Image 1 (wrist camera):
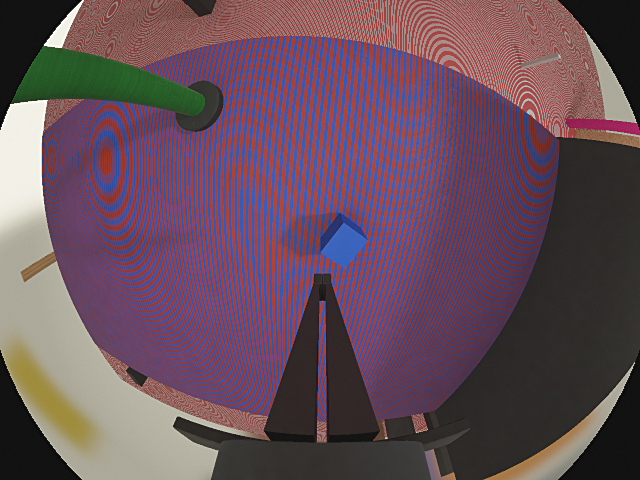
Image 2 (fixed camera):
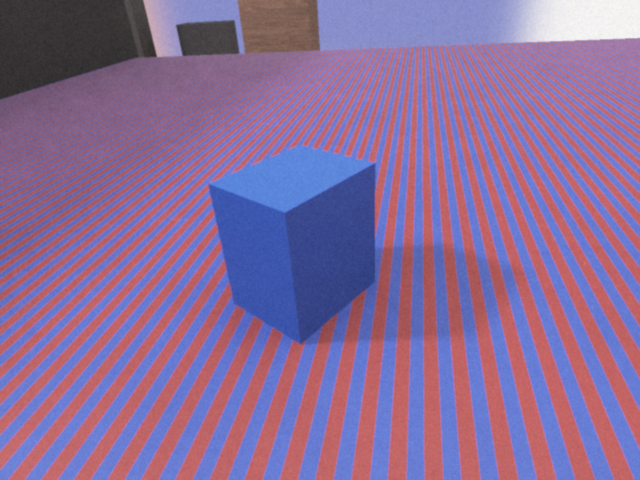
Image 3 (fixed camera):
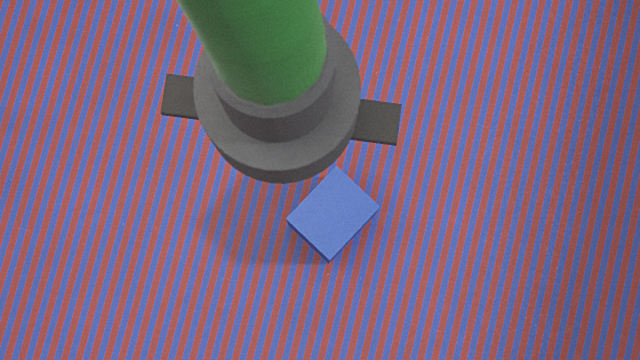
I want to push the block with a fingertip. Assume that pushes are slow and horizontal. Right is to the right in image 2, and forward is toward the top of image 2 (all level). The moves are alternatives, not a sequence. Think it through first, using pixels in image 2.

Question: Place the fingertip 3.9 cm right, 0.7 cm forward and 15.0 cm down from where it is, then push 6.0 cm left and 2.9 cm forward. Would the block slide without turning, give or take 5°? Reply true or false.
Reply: Center of mass: (300, 237)
Path: (466, 240) to (315, 214)
Looking along the push, its line passes 1.5 cm right of the center of mass.
Pushing on the right turns it counterclockwise.
Answer: false

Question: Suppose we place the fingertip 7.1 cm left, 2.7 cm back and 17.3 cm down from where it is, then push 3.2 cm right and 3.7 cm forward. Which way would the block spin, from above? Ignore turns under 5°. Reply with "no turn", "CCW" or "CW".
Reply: Center of mass: (300, 237)
Path: (181, 358) to (276, 291)
The line of the push goes through the center of mass.
That leaves almost no lever to turn it.
Answer: no turn

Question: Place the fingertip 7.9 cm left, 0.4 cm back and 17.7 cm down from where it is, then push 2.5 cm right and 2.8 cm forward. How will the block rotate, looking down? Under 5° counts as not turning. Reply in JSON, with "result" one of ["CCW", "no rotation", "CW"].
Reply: Center of mass: (300, 237)
Path: (180, 324) to (248, 280)
Looking along the push, its line passes 2.1 cm left of the center of mass.
Pushing on the left turns it clockwise.
Answer: {"result": "CW"}

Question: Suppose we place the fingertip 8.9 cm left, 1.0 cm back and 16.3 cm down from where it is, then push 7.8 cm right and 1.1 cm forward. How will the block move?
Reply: Center of mass: (300, 237)
Path: (143, 308) to (341, 281)
Looking along the push, its line passes 2.3 cm right of the center of mass.
Pushing on the right turns it counterclockwise.
Answer: It slides, and turns counterclockwise by about 40° (seen from above).

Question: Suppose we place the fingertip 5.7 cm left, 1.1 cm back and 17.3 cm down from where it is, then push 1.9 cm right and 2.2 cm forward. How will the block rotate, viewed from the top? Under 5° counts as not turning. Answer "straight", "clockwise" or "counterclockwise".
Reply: Center of mass: (300, 237)
Path: (228, 327) to (280, 290)
The line of the push goes through the center of mass.
That leaves almost no lever to turn it.
Answer: straight
